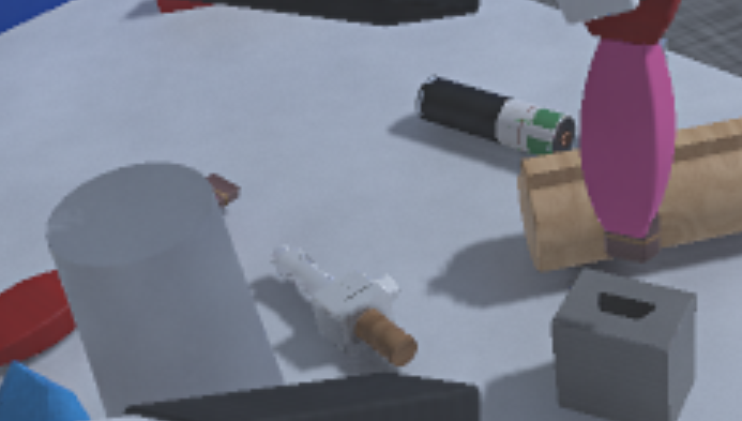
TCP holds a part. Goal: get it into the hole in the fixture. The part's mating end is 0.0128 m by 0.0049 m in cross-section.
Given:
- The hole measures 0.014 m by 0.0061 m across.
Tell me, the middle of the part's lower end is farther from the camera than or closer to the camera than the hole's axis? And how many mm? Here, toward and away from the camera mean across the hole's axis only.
Closer, 0.6 mm
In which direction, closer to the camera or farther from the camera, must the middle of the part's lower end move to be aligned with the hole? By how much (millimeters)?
Farther, 0.6 mm
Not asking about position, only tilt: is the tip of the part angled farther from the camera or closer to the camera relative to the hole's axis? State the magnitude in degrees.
Closer, 4 deg
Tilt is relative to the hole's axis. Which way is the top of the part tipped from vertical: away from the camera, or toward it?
away
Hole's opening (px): (623, 306)
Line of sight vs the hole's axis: 47 deg
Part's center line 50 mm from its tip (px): (627, 44)
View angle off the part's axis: 54 deg
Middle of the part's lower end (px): (628, 253)
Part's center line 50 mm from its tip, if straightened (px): (619, 54)
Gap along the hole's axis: 16.1 mm
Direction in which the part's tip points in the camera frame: [0.05, 0.83, 0.56]
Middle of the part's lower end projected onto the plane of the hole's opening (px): (630, 308)
